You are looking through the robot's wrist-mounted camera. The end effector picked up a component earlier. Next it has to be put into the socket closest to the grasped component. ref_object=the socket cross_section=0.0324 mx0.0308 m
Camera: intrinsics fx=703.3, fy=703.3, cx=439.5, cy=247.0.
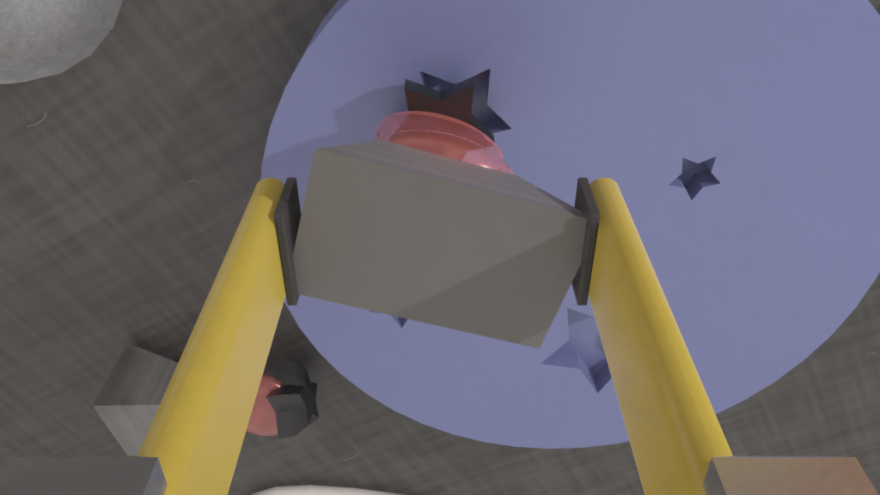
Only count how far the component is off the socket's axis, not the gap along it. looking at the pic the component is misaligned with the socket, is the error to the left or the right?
to the left
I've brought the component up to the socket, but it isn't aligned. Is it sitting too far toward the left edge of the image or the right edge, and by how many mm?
The left edge, 5 mm
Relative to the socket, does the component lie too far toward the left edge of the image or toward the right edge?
It lies too far toward the left edge.
